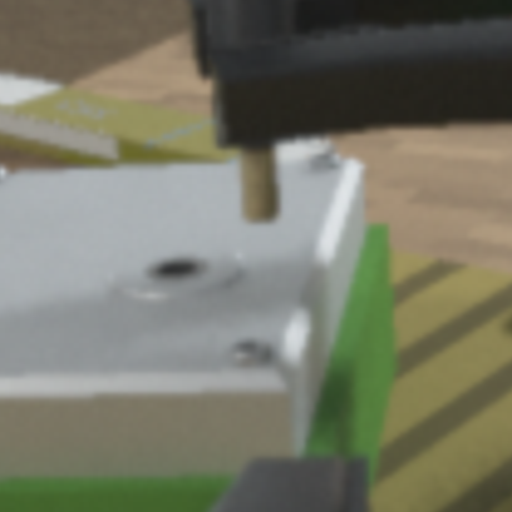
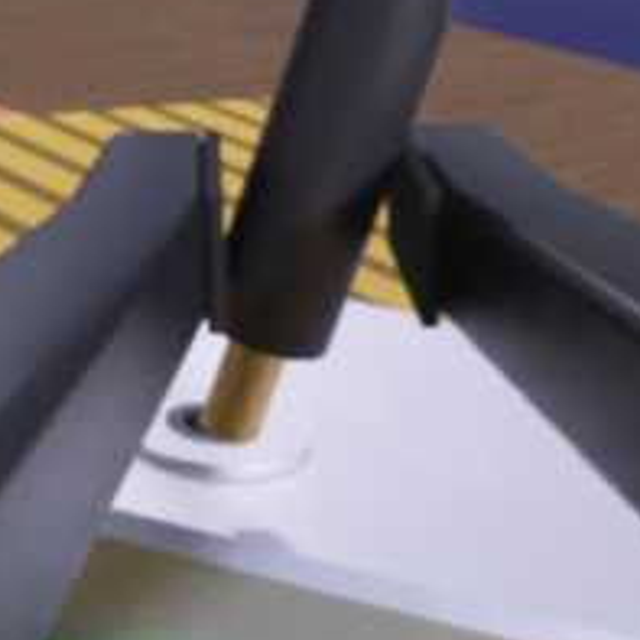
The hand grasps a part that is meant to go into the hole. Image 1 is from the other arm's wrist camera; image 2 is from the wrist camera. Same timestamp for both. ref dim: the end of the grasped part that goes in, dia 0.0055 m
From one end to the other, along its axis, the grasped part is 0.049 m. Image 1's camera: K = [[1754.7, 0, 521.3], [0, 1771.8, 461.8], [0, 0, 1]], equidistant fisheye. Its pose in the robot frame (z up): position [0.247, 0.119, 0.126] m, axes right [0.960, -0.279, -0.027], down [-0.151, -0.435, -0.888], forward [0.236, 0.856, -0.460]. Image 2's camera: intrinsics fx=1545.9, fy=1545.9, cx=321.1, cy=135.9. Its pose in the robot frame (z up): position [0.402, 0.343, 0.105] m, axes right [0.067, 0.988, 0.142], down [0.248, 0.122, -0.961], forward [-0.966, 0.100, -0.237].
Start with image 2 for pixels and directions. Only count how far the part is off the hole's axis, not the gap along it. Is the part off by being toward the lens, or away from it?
Toward the lens, 13 mm.

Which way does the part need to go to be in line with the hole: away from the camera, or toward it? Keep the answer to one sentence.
It needs to go away from the camera.

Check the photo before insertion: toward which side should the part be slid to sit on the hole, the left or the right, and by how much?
The left, 1 mm

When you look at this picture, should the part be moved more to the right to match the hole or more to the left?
left

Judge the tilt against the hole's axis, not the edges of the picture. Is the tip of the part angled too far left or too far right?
Too far left
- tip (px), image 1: [262, 222]
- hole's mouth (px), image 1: [176, 268]
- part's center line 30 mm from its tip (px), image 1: [249, 6]
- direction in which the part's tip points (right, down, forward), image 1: [0.04, 0.96, 0.28]
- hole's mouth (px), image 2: [212, 423]
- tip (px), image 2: [226, 434]
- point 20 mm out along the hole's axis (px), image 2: [238, 230]
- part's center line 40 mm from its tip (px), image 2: [375, 19]
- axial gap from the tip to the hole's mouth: 5 mm
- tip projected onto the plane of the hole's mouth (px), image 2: [219, 483]
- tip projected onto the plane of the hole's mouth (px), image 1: [265, 254]

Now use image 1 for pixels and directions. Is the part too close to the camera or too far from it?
Too far

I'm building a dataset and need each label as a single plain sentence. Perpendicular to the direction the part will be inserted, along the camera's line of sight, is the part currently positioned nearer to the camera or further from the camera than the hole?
It is positioned further from the camera.
